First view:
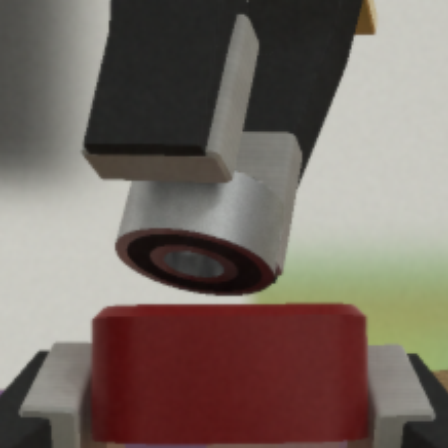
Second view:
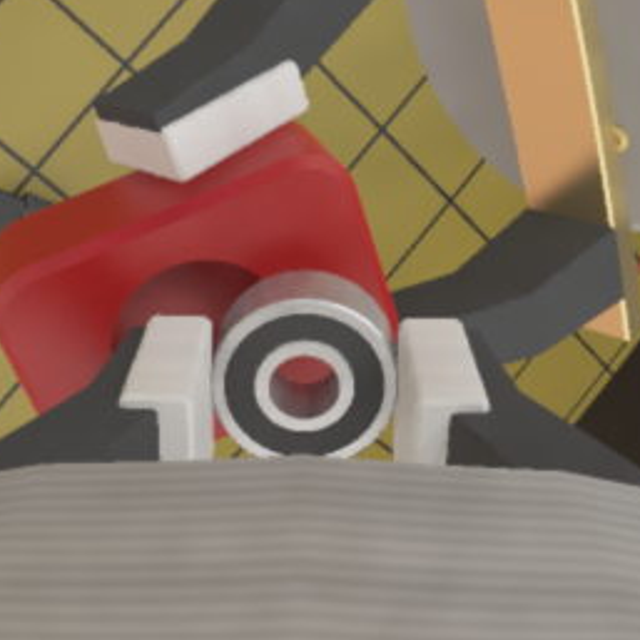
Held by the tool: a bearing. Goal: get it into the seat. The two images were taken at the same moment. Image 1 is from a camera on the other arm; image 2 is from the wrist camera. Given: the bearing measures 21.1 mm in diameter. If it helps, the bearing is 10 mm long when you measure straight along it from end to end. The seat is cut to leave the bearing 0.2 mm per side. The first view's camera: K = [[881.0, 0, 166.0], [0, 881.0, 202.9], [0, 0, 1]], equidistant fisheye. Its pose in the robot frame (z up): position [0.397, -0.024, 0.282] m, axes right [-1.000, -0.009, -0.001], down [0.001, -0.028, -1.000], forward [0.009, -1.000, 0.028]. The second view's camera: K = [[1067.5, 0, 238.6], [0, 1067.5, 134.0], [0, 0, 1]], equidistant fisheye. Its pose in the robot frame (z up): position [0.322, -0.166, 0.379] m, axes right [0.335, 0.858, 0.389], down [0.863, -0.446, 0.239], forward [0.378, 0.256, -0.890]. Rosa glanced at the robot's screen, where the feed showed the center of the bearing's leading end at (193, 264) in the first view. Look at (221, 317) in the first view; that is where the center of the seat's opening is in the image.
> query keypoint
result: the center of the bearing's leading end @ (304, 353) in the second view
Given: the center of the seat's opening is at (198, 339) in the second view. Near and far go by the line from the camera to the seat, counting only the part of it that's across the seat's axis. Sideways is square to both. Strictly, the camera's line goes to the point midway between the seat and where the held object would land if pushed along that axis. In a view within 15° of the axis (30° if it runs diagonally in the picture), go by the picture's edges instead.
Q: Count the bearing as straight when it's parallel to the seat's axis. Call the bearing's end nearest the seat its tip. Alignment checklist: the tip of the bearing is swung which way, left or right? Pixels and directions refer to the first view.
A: left
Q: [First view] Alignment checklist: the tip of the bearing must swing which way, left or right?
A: right
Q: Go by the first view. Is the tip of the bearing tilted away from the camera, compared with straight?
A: No
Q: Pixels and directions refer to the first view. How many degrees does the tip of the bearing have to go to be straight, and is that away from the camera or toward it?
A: 14.8°, away from the camera
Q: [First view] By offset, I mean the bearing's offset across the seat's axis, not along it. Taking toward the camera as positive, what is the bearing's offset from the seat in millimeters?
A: 11 mm
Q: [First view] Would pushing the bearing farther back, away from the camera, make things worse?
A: No
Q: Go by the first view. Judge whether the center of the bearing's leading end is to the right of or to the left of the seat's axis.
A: left
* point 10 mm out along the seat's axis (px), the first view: (220, 247)
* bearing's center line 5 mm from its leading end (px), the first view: (201, 230)
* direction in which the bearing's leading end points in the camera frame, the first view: [-0.21, 0.88, -0.42]
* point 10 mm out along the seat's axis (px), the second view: (217, 381)
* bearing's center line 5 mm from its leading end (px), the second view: (304, 370)
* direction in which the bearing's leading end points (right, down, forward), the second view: [0.06, -0.21, 0.98]
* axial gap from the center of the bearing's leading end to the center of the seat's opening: 6 mm
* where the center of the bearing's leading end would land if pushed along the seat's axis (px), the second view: (290, 328)
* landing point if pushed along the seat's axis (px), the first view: (194, 312)
